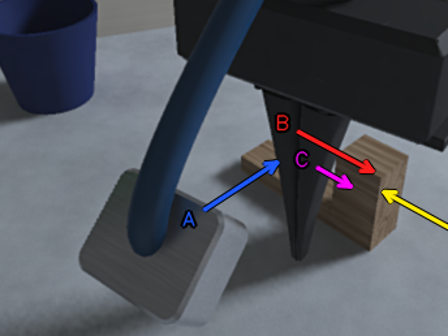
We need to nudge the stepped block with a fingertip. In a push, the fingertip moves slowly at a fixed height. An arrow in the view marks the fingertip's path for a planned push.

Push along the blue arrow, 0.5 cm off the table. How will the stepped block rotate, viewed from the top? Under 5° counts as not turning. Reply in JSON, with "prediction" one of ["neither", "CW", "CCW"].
{"prediction": "CW"}
